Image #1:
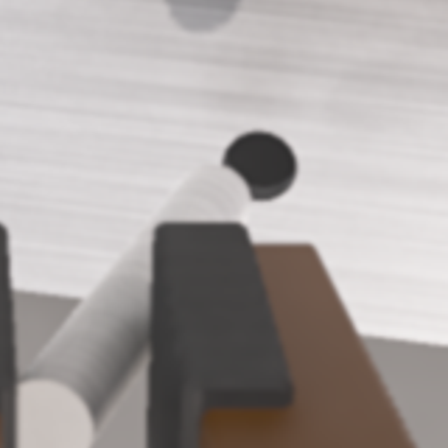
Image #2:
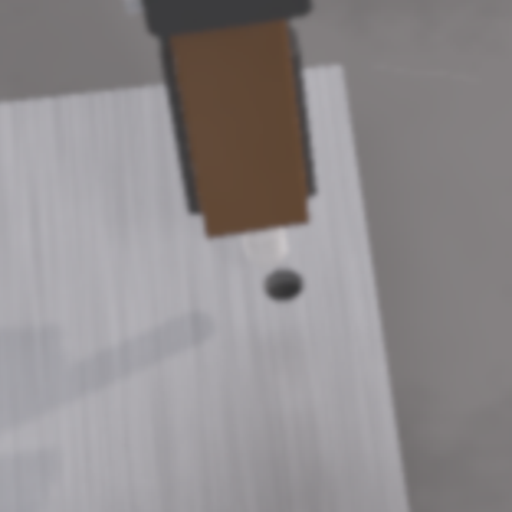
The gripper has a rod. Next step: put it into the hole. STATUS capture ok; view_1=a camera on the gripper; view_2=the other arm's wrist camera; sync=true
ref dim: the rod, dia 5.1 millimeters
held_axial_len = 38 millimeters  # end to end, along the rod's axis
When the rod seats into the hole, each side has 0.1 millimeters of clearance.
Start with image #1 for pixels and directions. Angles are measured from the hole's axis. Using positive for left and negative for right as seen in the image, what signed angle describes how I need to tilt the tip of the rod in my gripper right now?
8°
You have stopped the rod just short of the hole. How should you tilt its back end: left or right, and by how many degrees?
Right, 8°
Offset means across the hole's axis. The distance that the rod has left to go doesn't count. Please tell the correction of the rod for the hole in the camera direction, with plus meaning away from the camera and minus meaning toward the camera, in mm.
+1 mm
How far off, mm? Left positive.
2 mm
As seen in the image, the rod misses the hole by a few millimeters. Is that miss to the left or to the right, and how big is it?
To the left, 2 mm
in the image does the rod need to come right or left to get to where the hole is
right
